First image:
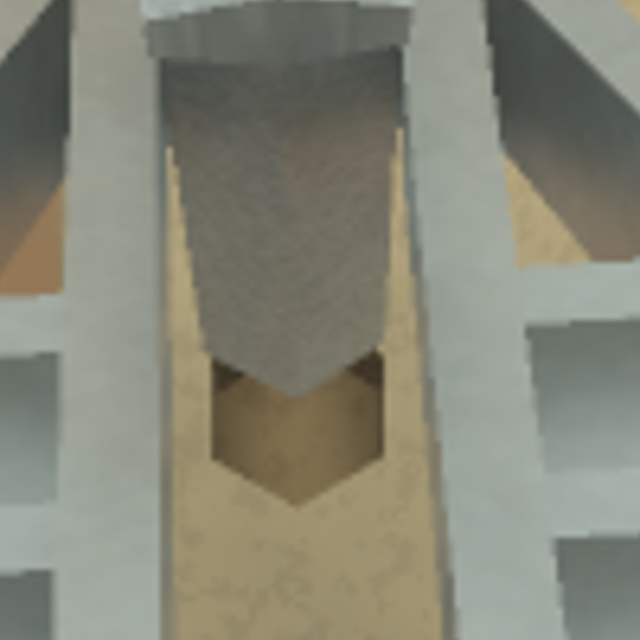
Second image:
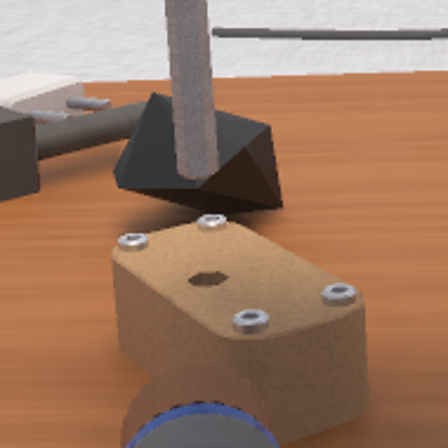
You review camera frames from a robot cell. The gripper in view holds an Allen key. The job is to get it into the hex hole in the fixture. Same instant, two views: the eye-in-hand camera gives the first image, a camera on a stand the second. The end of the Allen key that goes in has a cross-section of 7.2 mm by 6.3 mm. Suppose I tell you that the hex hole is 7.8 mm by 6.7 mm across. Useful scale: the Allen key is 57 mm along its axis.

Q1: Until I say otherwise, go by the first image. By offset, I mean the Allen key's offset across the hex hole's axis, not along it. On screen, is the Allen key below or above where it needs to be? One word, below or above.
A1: above
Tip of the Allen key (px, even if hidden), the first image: (291, 296)
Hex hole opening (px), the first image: (297, 406)
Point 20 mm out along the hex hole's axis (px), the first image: (292, 312)
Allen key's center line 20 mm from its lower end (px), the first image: (285, 177)
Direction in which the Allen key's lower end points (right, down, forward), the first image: [-0.03, 0.37, 0.93]
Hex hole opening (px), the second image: (208, 279)
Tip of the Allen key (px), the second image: (198, 173)
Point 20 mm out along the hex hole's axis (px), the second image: (200, 171)
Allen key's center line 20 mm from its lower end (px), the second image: (190, 63)
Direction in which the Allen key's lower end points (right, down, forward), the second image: [0.05, 0.98, 0.19]
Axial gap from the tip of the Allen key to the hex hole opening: 19.5 mm
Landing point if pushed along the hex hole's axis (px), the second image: (206, 278)
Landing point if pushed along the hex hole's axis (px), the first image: (296, 389)
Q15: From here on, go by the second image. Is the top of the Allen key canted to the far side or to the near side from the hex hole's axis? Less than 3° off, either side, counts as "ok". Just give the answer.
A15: ok
